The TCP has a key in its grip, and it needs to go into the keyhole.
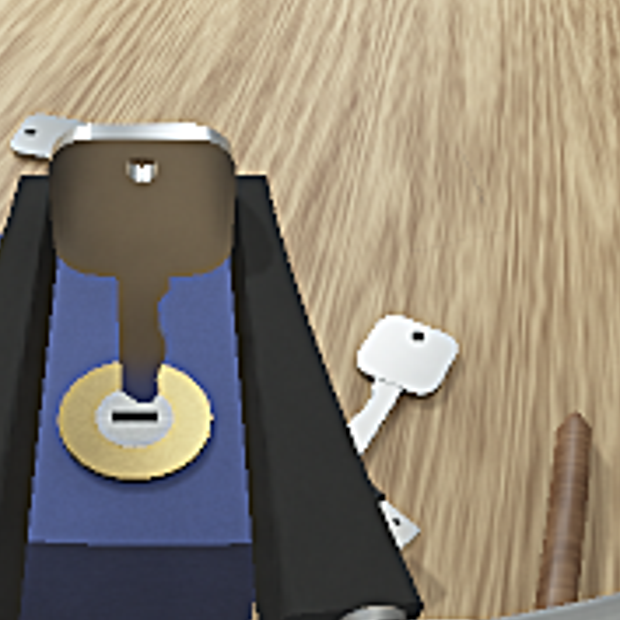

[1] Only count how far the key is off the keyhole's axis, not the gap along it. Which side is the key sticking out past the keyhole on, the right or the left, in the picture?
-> right

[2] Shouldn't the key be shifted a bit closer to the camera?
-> No

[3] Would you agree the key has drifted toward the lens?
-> Yes

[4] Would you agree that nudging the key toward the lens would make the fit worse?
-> Yes
